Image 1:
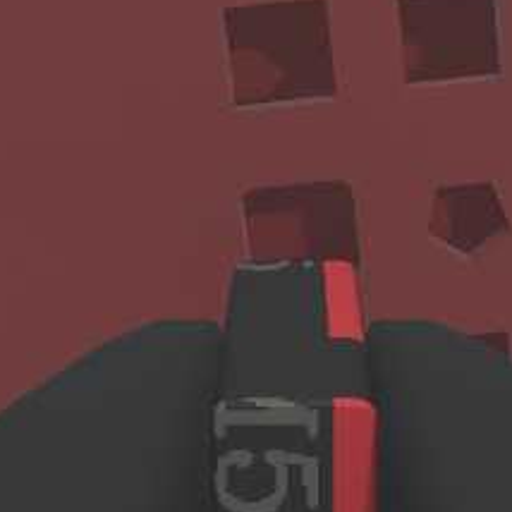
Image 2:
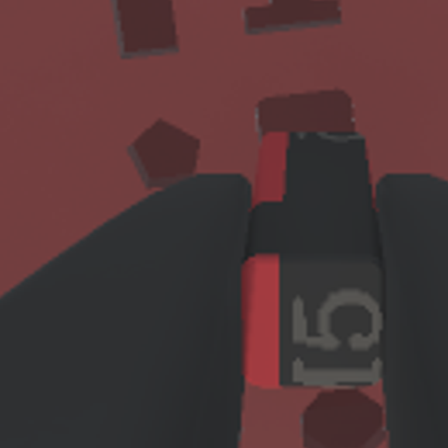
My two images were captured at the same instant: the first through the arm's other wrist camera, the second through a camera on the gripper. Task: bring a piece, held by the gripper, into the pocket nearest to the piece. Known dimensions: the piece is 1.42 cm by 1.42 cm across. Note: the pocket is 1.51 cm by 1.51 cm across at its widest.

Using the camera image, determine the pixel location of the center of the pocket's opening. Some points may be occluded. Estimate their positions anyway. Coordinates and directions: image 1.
(301, 238)
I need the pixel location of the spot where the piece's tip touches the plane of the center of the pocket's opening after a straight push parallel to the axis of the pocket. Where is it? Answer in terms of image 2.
(312, 125)
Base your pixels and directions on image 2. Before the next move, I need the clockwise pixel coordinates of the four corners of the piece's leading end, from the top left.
(263, 133), (363, 133), (362, 227), (264, 227)
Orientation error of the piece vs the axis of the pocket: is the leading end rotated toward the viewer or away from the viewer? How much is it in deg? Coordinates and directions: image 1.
0°
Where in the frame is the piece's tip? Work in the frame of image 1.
(294, 317)
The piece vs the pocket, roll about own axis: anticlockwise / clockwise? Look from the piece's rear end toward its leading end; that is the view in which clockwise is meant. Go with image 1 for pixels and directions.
clockwise
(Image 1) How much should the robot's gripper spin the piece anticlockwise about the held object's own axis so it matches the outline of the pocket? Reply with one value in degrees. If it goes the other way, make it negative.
7
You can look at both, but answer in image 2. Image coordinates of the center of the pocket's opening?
(307, 139)
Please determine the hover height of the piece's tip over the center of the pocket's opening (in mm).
21.4 mm
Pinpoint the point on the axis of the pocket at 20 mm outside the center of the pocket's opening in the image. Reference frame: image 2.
(308, 193)
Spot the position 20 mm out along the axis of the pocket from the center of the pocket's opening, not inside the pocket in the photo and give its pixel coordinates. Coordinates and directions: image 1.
(300, 294)
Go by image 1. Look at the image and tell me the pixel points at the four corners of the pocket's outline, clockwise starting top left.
(238, 190), (351, 178), (363, 285), (252, 297)
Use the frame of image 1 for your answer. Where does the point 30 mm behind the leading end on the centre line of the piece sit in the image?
(294, 448)
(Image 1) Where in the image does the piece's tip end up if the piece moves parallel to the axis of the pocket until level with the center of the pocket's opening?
(296, 254)
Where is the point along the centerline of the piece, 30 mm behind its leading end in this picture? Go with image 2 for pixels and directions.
(313, 297)
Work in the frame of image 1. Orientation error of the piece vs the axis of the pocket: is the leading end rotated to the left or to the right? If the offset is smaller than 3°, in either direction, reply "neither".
neither
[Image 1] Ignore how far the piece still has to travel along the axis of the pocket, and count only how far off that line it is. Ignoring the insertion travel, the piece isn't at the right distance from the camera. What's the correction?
Bring it closer to the camera.
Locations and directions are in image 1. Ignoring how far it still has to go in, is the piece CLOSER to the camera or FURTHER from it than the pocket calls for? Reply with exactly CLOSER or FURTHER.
FURTHER
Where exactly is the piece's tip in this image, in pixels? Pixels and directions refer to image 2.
(313, 181)
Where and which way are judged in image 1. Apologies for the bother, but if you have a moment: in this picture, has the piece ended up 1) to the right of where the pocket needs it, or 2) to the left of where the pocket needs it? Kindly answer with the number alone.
2
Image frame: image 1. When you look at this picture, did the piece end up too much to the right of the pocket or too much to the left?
left
